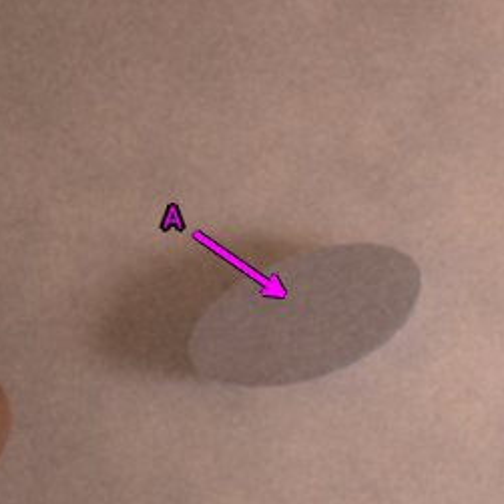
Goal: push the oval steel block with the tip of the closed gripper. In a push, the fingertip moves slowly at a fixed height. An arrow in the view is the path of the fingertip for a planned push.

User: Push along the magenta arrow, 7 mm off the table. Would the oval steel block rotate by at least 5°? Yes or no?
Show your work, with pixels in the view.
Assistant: The push goes from [196, 234] to [282, 293].
In the view, it goes mostly right.
The center of mass is at [309, 317].
The push's line passes through the center of mass.
Pushing right, through the center of mass, slides it with almost no turn.
Answer: No
